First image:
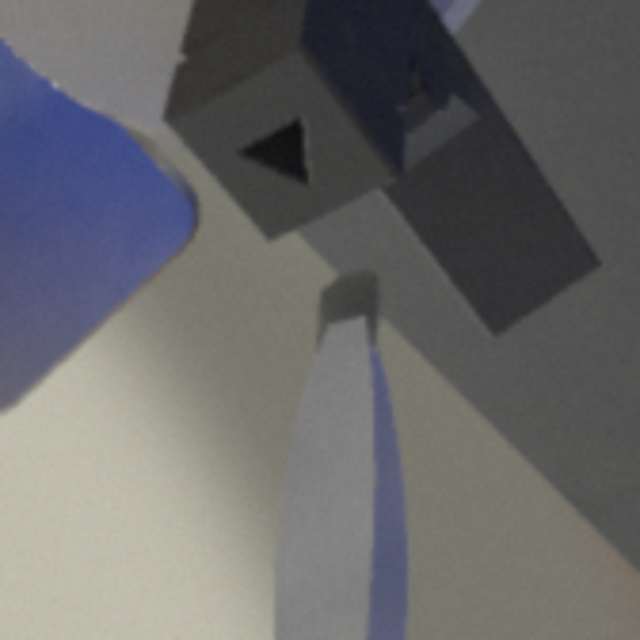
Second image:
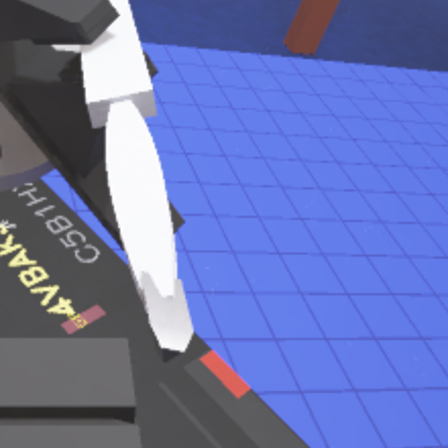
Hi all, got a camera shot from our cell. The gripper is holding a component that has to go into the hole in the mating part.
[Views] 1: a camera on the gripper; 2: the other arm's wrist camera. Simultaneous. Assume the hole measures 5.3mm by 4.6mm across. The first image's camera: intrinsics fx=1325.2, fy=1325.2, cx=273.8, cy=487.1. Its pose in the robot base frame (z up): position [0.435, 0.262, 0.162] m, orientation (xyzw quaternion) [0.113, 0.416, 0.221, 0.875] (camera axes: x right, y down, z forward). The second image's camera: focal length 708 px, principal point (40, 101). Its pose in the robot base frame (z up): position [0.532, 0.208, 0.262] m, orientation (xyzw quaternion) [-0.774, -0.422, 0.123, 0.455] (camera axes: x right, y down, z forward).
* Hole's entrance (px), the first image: (282, 152)
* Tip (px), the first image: (356, 279)
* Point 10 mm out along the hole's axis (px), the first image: (266, 251)
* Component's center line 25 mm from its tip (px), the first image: (343, 561)
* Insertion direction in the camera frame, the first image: [0.10, -0.77, 0.64]
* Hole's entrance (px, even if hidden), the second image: (55, 376)
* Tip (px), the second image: (170, 353)
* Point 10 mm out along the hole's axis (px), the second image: (53, 291)
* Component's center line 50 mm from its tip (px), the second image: (117, 87)
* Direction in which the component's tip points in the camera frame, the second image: [0.00, 0.50, -0.87]
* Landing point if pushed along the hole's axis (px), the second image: (173, 370)
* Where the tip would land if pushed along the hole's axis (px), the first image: (357, 262)
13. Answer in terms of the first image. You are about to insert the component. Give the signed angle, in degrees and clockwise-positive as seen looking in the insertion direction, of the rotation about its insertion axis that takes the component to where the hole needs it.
-14°
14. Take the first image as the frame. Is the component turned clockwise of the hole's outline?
Yes.
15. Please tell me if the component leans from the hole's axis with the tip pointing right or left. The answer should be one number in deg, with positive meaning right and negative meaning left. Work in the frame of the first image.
-2
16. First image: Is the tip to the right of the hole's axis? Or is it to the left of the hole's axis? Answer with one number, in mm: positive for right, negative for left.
6.0
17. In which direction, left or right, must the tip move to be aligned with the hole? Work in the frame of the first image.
Left
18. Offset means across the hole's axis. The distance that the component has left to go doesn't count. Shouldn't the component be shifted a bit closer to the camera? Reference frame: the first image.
Yes
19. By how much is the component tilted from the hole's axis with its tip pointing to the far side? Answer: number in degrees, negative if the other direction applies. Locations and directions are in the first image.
1
